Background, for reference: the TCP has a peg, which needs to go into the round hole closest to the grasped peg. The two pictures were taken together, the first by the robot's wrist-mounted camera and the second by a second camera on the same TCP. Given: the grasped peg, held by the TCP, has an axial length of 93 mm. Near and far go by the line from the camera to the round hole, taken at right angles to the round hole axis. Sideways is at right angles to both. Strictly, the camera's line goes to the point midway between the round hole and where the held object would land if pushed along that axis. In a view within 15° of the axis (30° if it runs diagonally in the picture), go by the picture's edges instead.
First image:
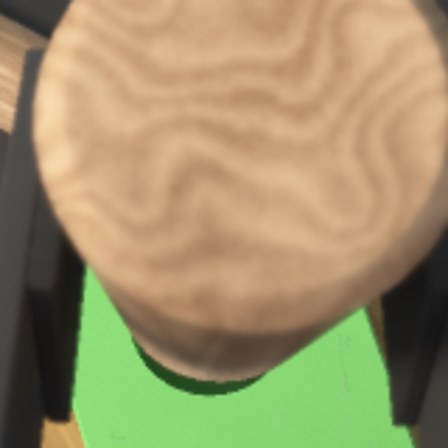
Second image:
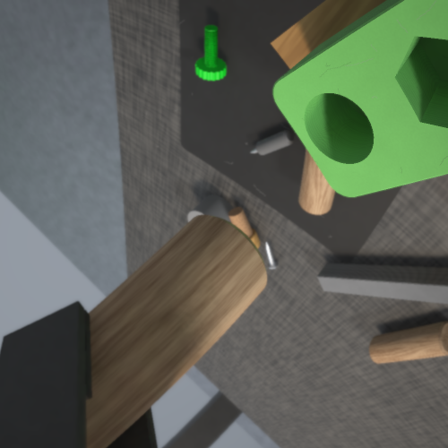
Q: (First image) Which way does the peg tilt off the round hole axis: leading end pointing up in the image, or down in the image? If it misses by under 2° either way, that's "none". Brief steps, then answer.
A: Leading end at [222, 278]
50 mm back along its center line: [235, 217]
If it were straight, that would be at [234, 218]
The difference has a component of 0.4 px up in the image
At about 10.46 px/mm, that's 0.4 / 10.46 = 0.0 mm
Its rear end leans asin(0.0 / 50) = 0° that way
Answer: none
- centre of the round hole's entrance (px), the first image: [210, 317]
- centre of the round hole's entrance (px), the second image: [338, 129]
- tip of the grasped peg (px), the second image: [231, 250]
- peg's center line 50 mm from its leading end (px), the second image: [96, 380]
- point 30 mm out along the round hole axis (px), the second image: [301, 173]
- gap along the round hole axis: 69.7 mm
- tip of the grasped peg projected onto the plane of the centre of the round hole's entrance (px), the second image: [339, 128]
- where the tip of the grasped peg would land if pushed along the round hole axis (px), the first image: [213, 320]
